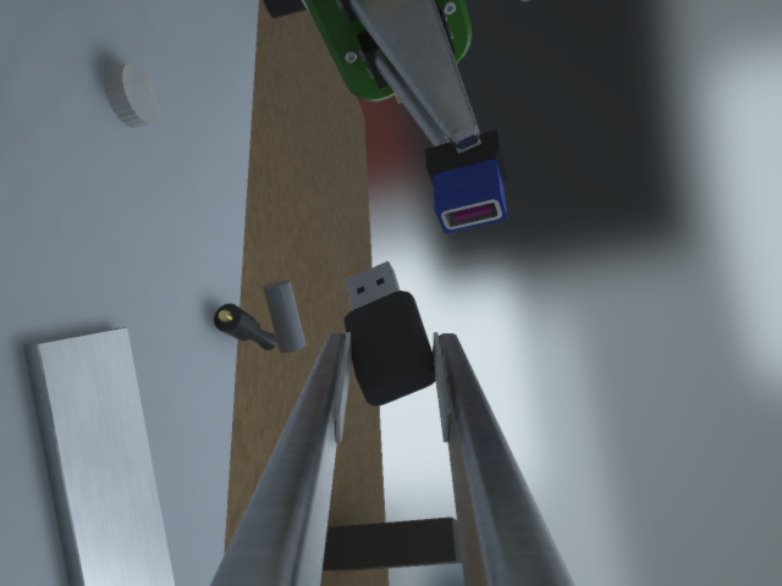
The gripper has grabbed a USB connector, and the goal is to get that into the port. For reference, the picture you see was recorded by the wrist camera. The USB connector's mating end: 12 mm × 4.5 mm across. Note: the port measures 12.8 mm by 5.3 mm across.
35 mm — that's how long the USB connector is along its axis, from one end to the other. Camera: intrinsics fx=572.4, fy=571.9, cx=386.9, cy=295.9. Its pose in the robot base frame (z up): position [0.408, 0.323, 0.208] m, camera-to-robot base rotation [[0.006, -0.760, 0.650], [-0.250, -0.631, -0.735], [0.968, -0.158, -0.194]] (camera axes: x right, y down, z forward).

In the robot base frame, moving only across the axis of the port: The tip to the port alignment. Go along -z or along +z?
+z
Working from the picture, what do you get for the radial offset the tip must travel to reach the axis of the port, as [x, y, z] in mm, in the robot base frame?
[-1.1, 1.3, 26.8]
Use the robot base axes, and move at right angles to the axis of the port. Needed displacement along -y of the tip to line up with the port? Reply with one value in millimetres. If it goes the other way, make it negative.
-1
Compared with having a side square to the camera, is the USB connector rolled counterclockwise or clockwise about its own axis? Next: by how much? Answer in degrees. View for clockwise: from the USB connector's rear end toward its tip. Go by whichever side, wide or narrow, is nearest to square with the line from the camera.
13° counterclockwise
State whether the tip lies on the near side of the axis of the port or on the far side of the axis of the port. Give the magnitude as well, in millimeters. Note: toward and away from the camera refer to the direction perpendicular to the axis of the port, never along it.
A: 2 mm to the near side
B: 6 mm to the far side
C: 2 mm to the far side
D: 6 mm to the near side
B
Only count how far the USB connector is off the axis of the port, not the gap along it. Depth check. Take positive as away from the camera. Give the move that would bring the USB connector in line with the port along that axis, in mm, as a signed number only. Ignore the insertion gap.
-6
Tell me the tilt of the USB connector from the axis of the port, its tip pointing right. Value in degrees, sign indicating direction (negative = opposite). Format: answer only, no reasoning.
-14
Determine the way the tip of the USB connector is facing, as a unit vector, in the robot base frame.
[0.98, 0.03, -0.22]
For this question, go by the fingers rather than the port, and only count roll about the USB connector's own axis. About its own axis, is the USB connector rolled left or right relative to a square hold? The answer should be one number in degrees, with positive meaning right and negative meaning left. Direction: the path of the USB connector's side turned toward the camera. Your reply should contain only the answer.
-22
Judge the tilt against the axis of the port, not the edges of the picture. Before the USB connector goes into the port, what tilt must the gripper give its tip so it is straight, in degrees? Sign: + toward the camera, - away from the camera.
+6°
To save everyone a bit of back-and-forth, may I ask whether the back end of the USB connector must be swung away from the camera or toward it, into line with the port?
Away
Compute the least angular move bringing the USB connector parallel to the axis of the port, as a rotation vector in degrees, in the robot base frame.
[1, -15, 3]
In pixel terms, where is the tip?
(369, 275)
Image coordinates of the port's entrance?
(471, 214)
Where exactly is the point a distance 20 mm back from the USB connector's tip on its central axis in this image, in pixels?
(386, 335)
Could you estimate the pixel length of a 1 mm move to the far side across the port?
2.7
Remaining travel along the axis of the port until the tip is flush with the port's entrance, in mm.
14 mm
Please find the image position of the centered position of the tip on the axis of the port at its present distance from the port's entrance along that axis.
(475, 256)
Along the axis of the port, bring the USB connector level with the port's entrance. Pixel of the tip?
(371, 234)
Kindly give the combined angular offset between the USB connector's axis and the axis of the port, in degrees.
15
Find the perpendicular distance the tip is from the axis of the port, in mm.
27
